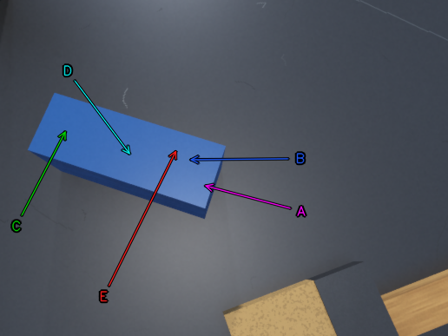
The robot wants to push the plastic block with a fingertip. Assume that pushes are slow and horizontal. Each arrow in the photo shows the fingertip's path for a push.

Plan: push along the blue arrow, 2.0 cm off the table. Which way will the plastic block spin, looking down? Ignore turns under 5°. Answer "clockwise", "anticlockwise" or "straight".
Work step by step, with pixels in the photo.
The push goes from (288, 158) to (191, 159).
In the photo, it goes mostly left.
The center of mass is at (134, 160).
The push's line passes through the center of mass.
Pushing left, through the center of mass, slides it with almost no turn.
Answer: straight
